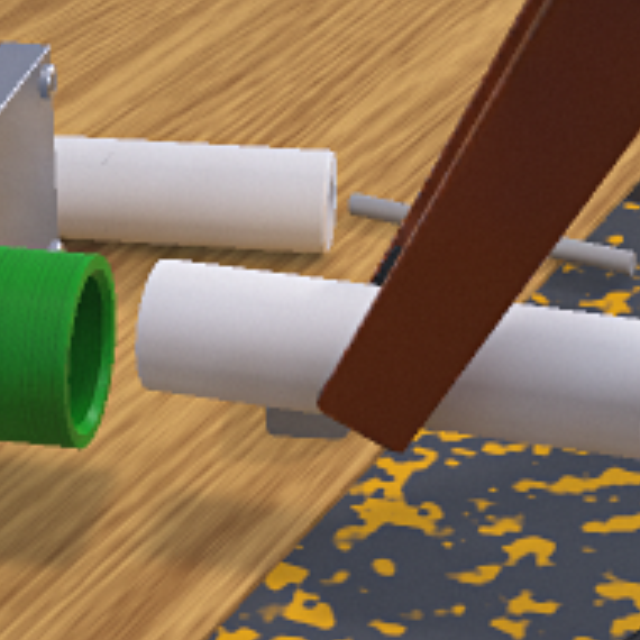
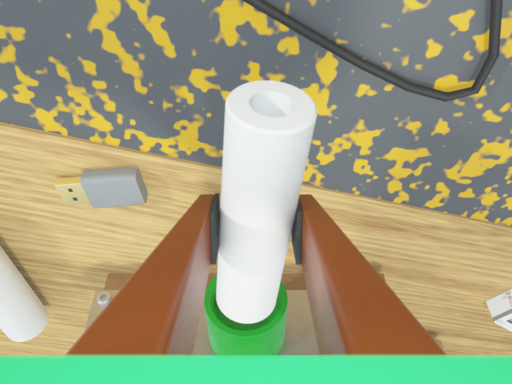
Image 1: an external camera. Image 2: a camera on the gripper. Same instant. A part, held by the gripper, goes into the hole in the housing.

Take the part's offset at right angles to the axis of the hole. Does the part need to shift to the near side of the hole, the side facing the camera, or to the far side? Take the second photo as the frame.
far
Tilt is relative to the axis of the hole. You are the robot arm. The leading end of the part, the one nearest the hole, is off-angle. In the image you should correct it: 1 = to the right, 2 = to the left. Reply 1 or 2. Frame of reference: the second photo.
1
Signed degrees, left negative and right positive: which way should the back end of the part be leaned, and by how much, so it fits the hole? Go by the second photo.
-5°
